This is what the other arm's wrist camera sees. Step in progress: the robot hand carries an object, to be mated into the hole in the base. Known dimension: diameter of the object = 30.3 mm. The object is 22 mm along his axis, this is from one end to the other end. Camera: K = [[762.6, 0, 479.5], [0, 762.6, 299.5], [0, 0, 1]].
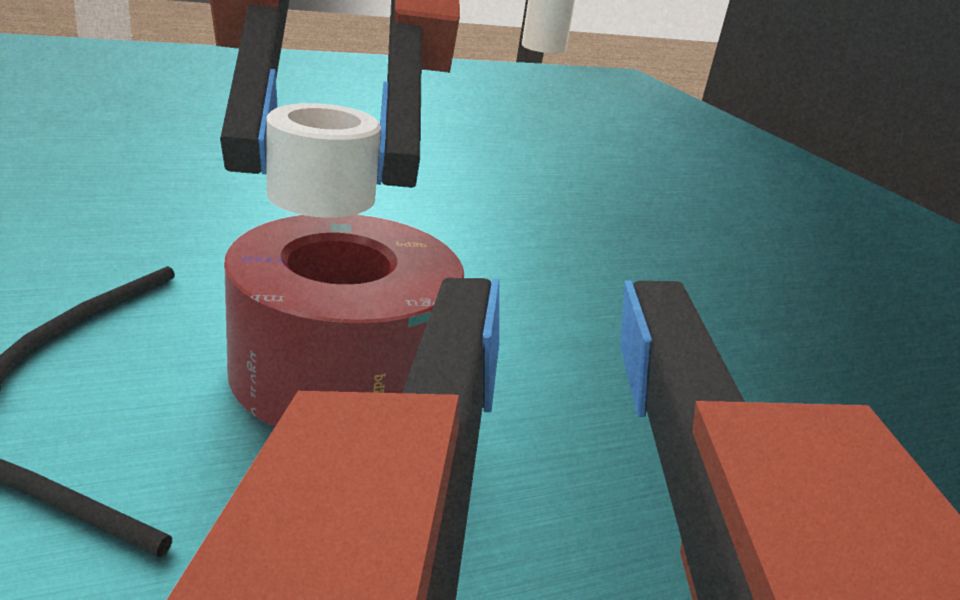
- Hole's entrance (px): (339,256)
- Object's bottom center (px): (321,196)
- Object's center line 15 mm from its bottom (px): (323,144)
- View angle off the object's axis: 68.2°
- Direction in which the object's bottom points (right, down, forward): [-0.13, 0.87, 0.47]
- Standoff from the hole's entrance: 21.3 mm
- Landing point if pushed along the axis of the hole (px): (319,262)

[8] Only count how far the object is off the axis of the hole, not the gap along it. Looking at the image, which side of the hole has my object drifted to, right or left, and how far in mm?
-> Left, 6.0 mm

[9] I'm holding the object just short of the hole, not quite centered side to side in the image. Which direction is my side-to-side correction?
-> Rightward.

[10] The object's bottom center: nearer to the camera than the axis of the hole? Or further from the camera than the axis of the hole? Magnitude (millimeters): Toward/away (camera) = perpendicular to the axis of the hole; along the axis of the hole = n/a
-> 4.7 mm nearer
